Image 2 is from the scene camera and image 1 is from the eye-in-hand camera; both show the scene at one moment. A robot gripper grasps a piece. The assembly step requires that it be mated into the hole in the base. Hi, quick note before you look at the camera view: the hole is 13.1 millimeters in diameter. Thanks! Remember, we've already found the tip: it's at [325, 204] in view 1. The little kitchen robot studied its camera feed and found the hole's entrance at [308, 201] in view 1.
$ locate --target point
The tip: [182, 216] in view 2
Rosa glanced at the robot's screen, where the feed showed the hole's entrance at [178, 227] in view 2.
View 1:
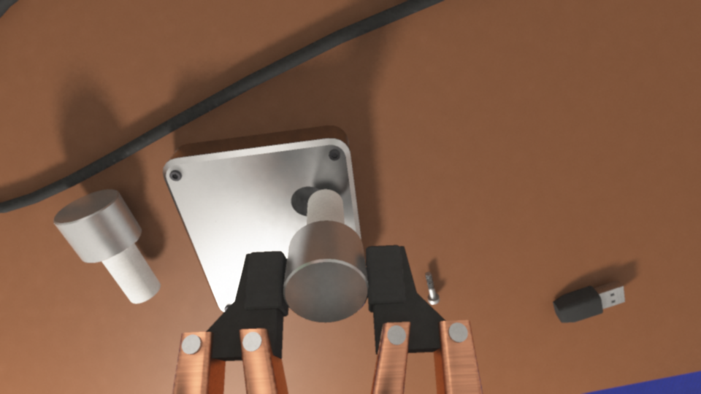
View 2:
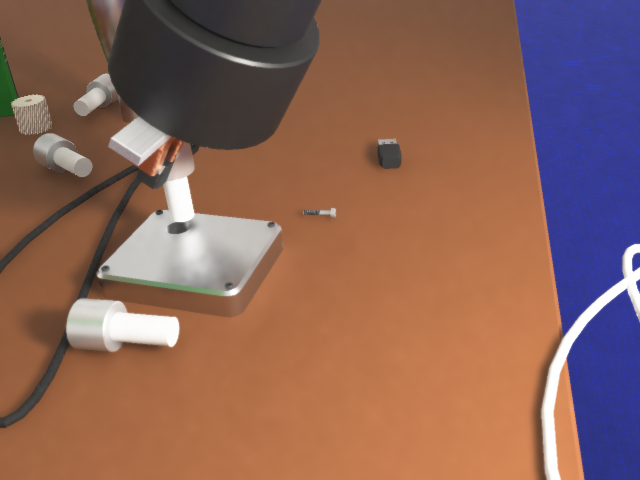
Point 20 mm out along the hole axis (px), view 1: [306, 233]
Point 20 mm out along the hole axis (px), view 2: [171, 194]
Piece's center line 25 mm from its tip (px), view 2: [173, 174]
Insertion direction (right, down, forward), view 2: [0.07, 0.84, 0.54]
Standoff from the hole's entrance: 4 mm
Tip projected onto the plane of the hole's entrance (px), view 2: [183, 221]
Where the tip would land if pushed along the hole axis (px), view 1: [325, 199]
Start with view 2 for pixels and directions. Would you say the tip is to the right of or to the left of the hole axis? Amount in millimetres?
Right, 3 mm
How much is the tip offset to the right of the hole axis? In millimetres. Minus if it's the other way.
3
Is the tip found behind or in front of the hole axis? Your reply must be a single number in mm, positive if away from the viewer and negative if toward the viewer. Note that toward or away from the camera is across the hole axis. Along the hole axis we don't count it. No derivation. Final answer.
5
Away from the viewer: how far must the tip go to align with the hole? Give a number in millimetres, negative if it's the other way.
-5
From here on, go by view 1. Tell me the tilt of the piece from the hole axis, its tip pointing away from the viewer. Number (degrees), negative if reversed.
1
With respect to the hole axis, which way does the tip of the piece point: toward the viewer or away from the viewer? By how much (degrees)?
Away, 1°
